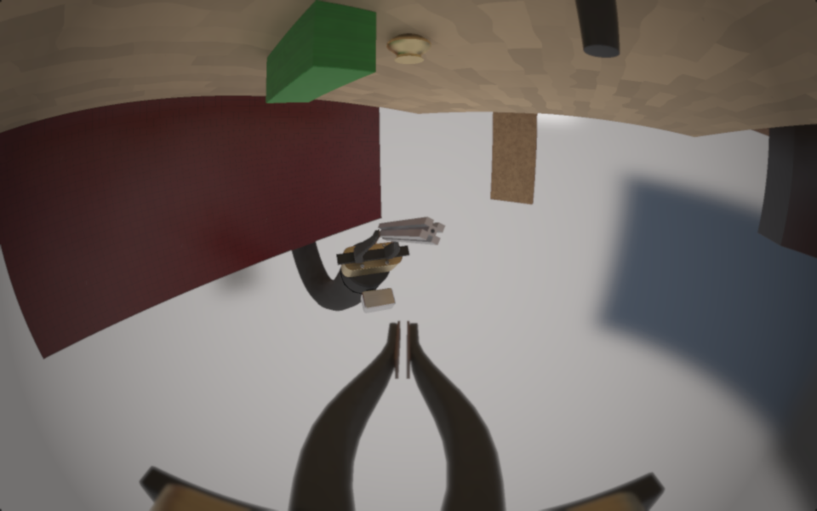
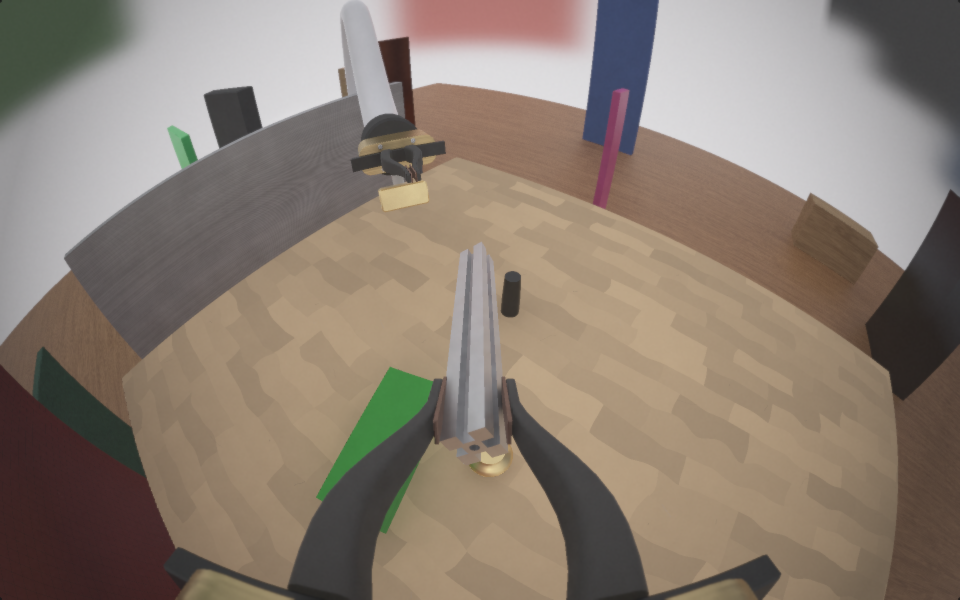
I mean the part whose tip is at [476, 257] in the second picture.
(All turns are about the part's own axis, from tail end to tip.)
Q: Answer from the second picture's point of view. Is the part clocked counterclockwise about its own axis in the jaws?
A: yes
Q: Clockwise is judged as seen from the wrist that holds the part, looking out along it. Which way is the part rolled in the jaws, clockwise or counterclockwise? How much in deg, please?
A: counterclockwise, 29°
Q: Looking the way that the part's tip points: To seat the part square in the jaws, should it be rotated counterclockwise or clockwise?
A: clockwise
